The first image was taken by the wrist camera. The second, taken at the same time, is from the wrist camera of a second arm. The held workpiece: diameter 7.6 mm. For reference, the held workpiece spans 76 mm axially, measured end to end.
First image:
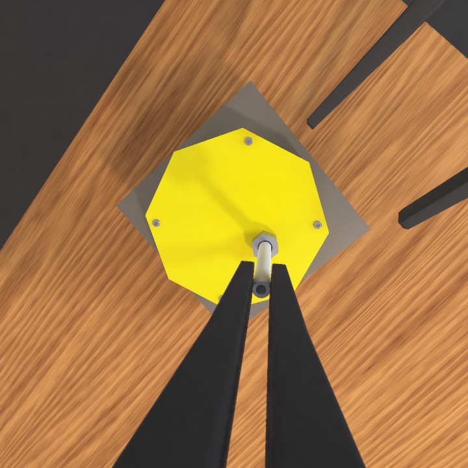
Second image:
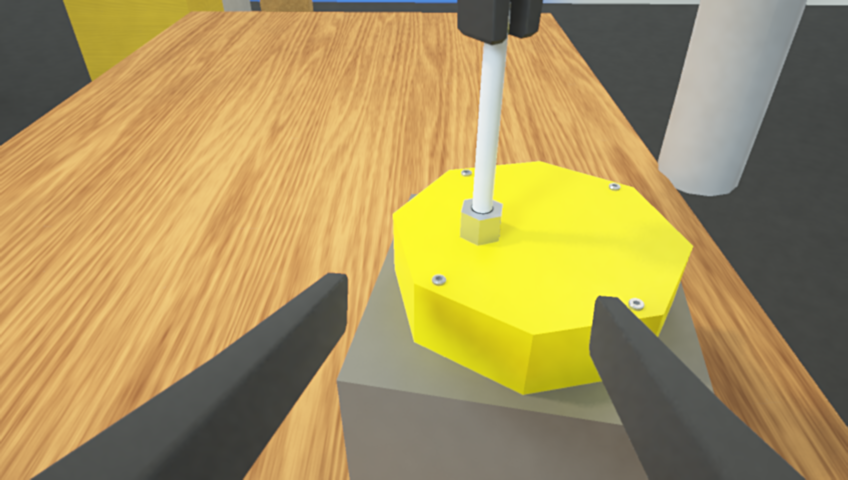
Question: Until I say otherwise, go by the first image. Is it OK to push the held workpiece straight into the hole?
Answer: Yes. It's lined up and straight, so slide it straight in.
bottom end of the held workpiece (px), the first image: (265,247)
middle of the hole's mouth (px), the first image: (265,247)
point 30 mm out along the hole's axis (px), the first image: (263,260)
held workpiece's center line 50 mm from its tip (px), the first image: (262,271)
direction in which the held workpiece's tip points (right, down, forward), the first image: [0.11, -0.19, 0.98]
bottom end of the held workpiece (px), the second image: (482,207)
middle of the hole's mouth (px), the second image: (482,207)
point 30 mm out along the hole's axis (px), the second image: (487,137)
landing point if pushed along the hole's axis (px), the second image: (482,207)
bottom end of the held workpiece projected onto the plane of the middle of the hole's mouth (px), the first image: (265,247)
